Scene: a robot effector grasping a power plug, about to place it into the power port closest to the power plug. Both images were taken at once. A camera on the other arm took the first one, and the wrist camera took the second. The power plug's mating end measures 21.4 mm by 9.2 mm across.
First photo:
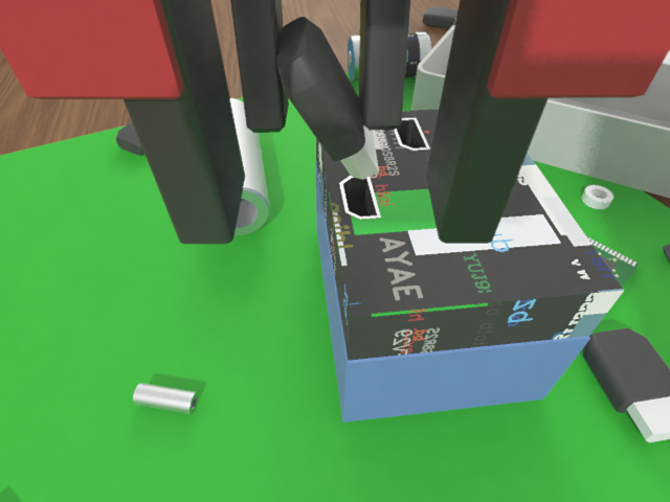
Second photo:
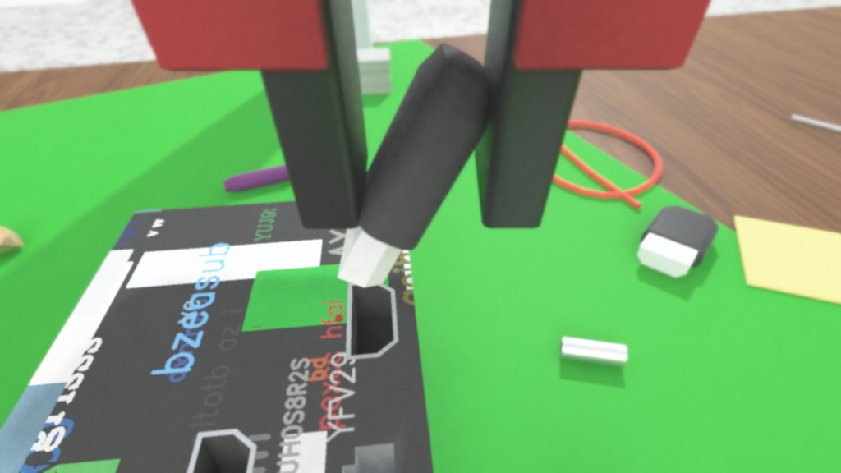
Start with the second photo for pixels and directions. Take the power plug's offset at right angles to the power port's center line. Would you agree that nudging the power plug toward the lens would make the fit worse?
No

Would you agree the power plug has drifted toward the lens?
No

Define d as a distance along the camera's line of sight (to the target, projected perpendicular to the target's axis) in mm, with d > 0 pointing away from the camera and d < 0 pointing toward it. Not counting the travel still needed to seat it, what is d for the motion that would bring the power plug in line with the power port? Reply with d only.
-1.0

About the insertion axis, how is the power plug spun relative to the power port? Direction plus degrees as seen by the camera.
CW 5°

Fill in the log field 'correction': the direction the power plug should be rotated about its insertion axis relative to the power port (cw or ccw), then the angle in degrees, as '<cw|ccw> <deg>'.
ccw 5

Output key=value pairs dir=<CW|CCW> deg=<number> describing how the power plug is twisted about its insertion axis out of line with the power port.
dir=CW deg=5

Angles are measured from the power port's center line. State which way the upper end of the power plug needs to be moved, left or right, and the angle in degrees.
Left, 29 degrees

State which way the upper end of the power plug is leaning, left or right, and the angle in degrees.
Right, 29 degrees

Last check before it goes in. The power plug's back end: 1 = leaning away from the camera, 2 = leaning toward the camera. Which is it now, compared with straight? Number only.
1

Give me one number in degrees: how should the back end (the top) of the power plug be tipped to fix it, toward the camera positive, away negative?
+2°
